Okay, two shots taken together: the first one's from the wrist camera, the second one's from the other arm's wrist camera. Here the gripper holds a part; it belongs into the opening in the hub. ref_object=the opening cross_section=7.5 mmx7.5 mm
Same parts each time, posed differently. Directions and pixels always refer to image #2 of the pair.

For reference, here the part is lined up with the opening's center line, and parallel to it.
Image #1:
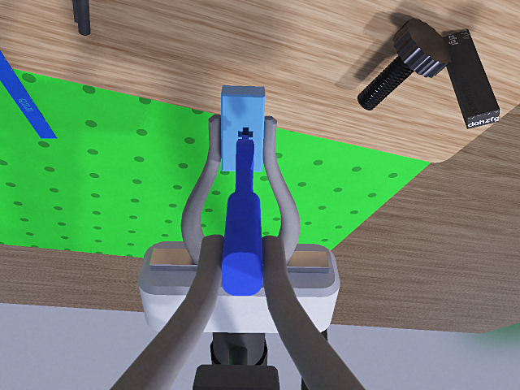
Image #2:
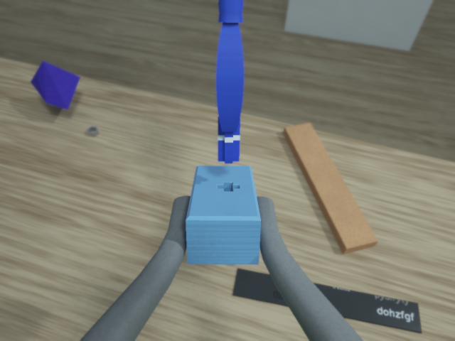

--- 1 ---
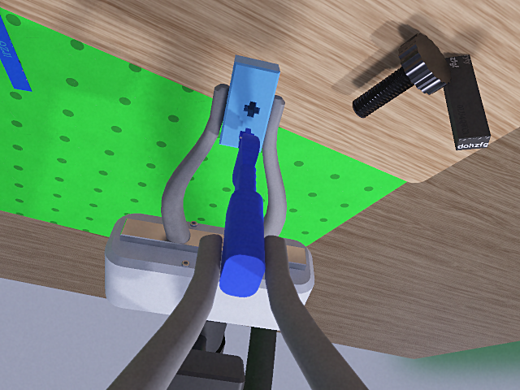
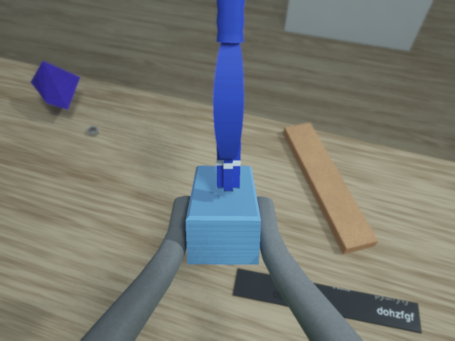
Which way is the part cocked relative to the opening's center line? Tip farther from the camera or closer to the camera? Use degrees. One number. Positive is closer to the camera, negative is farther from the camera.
-3
